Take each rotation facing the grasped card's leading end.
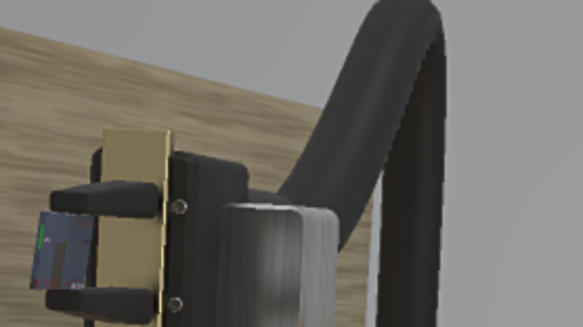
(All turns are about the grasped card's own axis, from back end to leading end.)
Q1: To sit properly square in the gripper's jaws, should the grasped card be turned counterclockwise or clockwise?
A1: Counterclockwise
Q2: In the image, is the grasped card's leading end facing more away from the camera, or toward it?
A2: Toward
